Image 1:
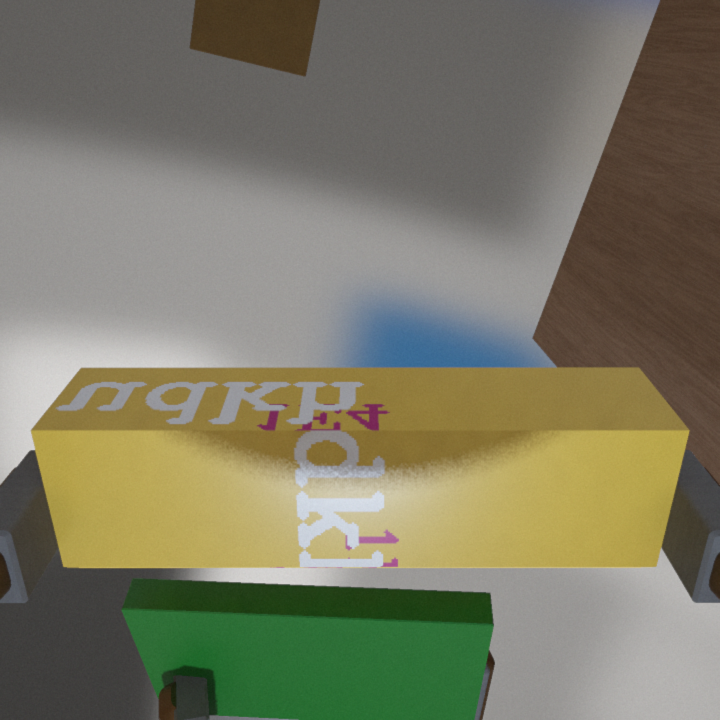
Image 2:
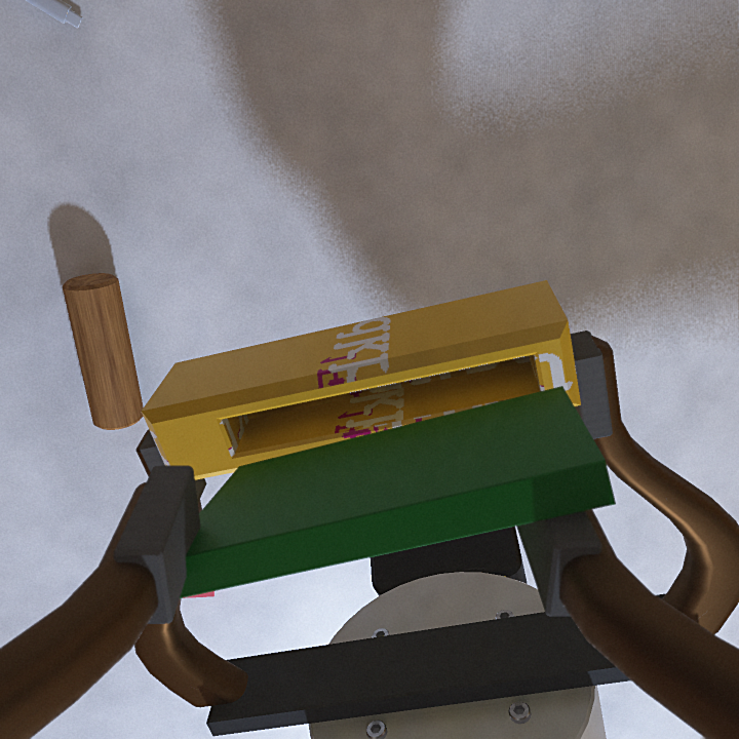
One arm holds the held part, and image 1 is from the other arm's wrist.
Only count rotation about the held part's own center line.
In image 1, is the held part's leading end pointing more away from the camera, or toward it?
toward

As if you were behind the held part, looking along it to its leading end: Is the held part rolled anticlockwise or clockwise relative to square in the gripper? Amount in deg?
anticlockwise, 16.1°

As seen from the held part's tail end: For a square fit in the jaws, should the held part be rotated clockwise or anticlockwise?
clockwise
